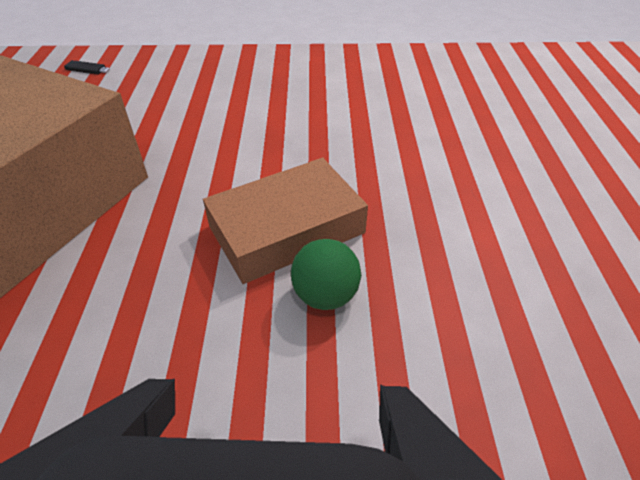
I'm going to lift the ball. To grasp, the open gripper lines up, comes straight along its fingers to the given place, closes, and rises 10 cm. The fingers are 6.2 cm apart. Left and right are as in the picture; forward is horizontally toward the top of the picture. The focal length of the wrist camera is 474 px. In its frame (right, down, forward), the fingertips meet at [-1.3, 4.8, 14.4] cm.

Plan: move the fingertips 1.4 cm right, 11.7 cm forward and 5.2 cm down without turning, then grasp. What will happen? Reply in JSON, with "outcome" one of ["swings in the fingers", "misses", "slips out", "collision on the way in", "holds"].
{"outcome": "slips out"}
